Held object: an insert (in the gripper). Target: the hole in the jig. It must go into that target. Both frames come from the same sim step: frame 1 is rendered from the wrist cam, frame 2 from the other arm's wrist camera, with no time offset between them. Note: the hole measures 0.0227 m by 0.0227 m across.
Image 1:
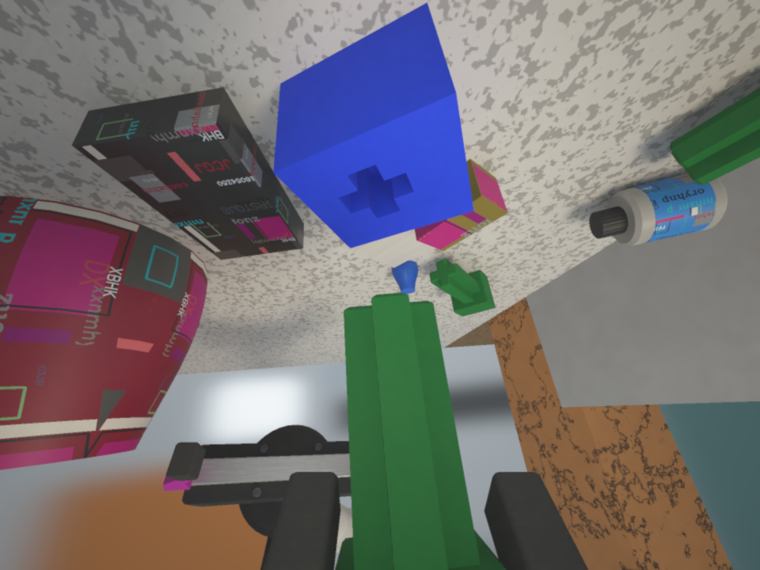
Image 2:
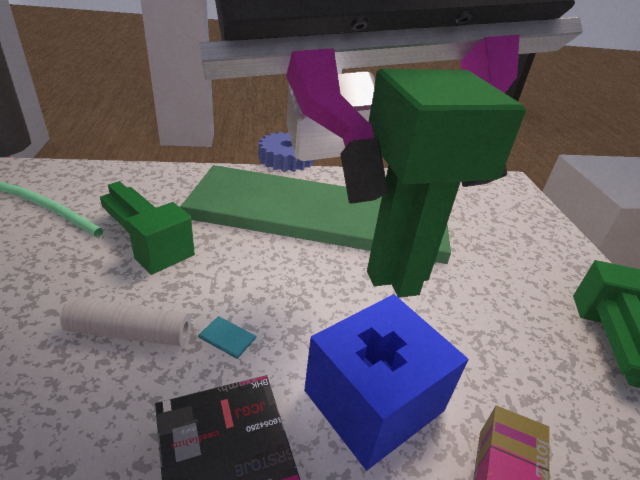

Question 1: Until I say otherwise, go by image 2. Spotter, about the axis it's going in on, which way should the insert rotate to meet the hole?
Counterclockwise
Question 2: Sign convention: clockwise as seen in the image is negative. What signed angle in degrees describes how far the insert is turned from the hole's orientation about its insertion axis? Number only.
-23
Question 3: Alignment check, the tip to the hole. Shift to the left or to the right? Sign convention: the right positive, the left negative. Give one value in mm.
1.4
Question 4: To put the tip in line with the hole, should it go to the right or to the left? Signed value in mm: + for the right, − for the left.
1.4
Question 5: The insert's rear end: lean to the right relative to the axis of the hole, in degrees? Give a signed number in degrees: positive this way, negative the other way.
0
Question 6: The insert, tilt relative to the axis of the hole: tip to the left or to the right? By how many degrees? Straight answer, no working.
0°
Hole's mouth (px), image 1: (376, 194)
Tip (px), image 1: (387, 307)
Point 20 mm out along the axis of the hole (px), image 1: (382, 248)
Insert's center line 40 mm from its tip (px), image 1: (407, 494)
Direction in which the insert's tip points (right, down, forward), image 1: [-0.09, -0.91, 0.40]
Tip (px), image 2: (396, 278)
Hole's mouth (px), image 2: (381, 348)
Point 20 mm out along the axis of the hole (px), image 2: (390, 316)
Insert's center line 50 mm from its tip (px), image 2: (428, 159)
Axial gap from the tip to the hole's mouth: 39.1 mm
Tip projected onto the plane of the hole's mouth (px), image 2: (379, 345)
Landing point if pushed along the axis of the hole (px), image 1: (374, 190)
